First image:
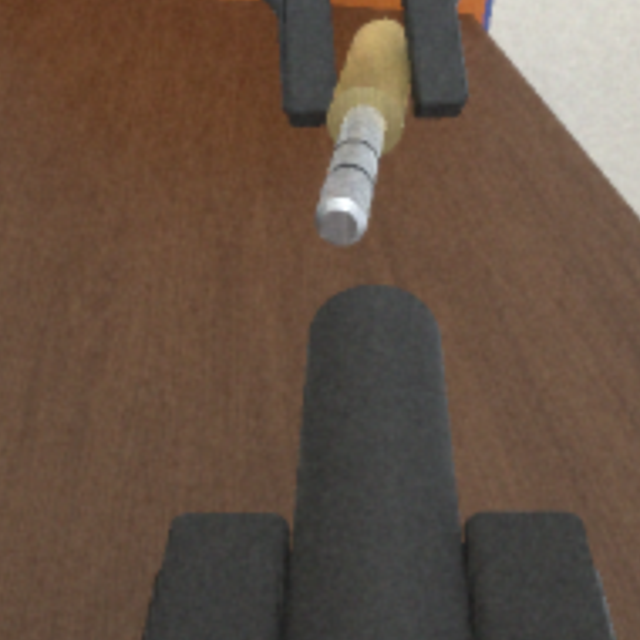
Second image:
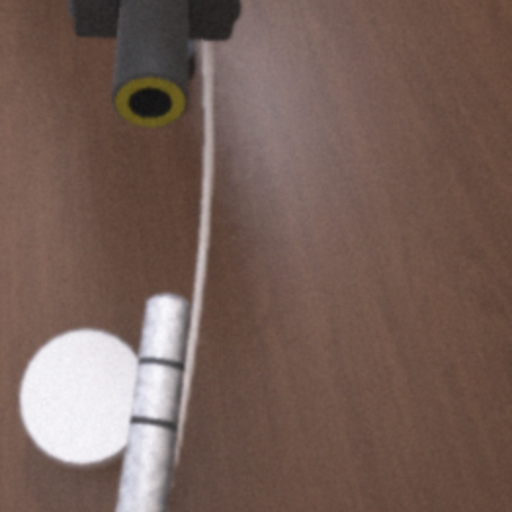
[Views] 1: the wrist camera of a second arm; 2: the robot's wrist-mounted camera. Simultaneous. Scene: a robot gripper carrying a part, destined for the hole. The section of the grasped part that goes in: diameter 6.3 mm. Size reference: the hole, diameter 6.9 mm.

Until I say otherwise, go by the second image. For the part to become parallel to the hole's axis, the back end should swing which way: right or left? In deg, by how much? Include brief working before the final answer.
Tip at (170, 299)
20 mm back along its center line: (150, 449)
If it were straight, that would be at (167, 449)
The difference has a component of 16.9 px left
At about 8.06 px/mm, that's 16.9 / 8.06 = 2.1 mm
Its back end leans asin(2.1 / 20) = 6° that way, so its tip points right
Answer: right, 6°

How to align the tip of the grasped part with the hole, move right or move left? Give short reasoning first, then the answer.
Tip at (170, 299), hole at (150, 103)
Gap along the axis ≈ 28.6 mm
Pushed straight in, it lands at (172, 140)
Its miss has a component of 23.5 px right
Scale that way ≈ 6.31 px/mm
Offset = 23.5 / 6.31 = 3.7 mm
Answer: left

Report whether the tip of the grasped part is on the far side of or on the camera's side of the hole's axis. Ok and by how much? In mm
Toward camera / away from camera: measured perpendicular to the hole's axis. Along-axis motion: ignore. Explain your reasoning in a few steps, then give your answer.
The second image: tip at (170, 299), hole at (150, 103)
The first image: tip at (339, 226), hole at (374, 337)
Let g be the gap along the axis, d the offset away from the second image's camera, and s the offset to the right in the second image
s ≈ 3.7 mm
In the second image it looks 26.7 mm out along the axis: 0.73 g + 0.68 d - 0.02 s = 26.7
In the first image it looks 12.2 mm out along the axis: 0.65 g - 0.76 d + 0.03 s = 12.2
Solving: g = 28.7 mm, d = 8.6 mm
Answer: far side, 8.6 mm

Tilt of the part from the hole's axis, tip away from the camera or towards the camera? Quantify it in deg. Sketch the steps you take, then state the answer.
If it were straight, the part would be seen about 67° from end-on
It's seen about 72° from end-on
Its back end leans 72 - 67 = 5° away from the camera, so its tip points towards the camera
Answer: towards, 5°
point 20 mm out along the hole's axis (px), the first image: (372, 206)
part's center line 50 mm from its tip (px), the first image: (377, 73)
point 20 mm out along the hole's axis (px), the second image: (145, 214)
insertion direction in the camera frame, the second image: [0.07, -0.87, 0.49]
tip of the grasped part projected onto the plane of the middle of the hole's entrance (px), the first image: (330, 415)

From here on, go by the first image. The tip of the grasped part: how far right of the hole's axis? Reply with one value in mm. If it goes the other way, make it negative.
-3.8
